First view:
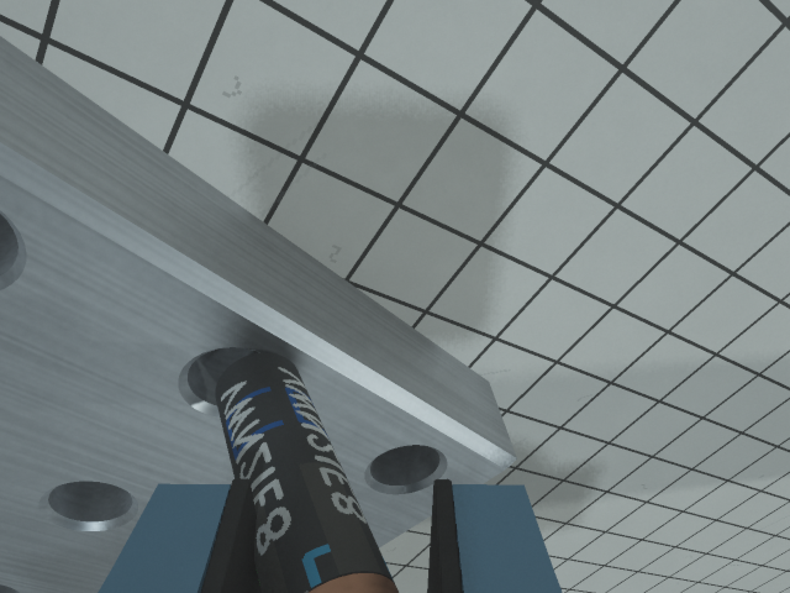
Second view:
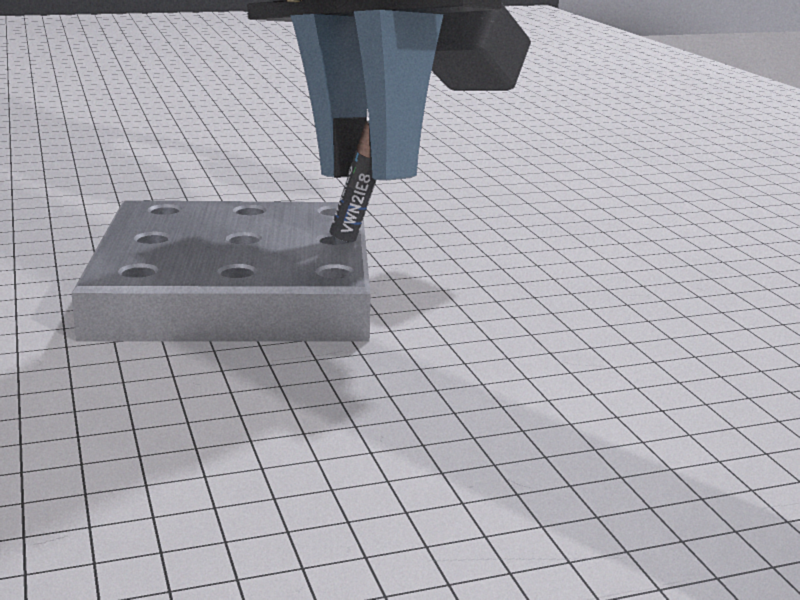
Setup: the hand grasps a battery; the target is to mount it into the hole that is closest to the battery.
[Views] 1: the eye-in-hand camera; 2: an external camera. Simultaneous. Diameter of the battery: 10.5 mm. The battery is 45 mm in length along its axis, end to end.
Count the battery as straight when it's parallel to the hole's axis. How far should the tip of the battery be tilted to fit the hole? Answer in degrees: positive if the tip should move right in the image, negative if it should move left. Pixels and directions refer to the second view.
+17°
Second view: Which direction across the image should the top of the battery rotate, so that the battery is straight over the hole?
Left
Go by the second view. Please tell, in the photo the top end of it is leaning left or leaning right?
right
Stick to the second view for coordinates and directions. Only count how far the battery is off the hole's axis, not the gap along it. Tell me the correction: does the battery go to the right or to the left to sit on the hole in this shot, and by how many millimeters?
To the left, 3 millimeters
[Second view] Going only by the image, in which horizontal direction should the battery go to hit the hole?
Leftward
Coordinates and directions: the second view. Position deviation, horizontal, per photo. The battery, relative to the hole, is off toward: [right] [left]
Right
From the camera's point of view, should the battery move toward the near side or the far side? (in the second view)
Toward the far side.
